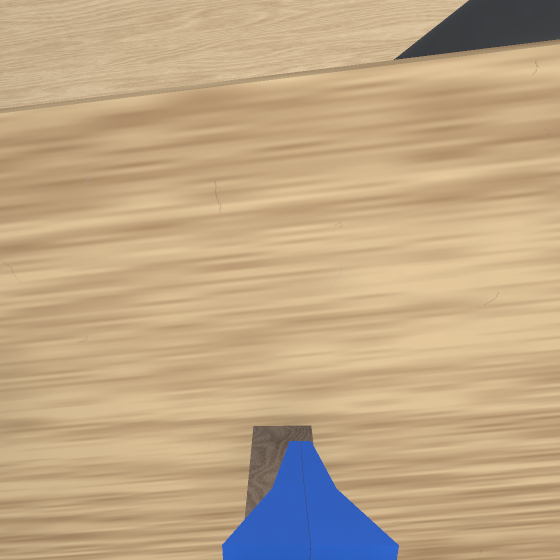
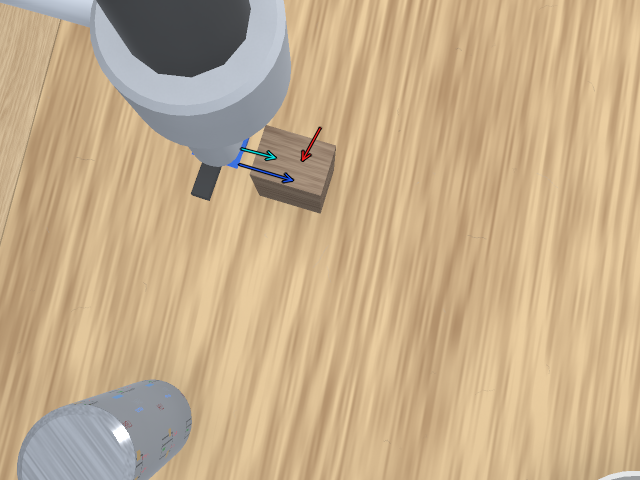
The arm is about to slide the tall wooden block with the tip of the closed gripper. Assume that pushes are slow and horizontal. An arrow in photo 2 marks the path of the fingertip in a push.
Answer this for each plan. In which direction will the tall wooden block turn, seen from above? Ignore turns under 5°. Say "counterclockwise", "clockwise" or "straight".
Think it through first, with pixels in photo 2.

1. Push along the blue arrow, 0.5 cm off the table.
Center of mass: (294, 172)
Path: (239, 164) to (292, 180)
The line of the push goes through the center of mass.
That leaves almost no lever to turn it.
Answer: straight
